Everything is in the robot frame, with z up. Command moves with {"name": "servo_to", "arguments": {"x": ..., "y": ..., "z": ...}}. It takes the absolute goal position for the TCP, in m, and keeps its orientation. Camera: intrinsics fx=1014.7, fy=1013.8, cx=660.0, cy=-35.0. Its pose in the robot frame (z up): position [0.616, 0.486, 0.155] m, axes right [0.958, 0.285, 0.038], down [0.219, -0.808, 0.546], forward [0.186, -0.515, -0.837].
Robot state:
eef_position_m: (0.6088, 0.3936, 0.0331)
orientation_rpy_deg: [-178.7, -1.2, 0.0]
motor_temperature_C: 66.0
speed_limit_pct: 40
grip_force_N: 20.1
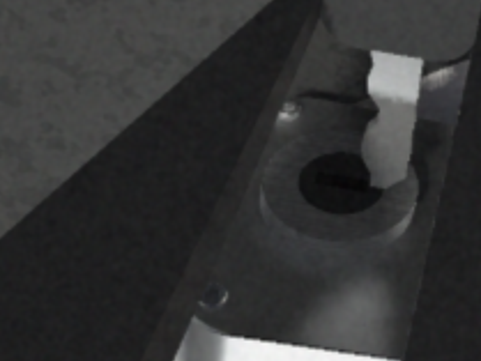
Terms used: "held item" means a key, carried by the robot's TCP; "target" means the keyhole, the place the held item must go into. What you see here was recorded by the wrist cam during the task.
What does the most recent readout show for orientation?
[-178.7, -1.2, 0.0]

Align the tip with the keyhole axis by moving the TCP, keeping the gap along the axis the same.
{"name": "servo_to", "arguments": {"x": 0.6025, "y": 0.3936, "z": 0.0277}}

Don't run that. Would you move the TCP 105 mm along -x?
{"name": "servo_to", "arguments": {"x": 0.5038, "y": 0.3936, "z": 0.0331}}
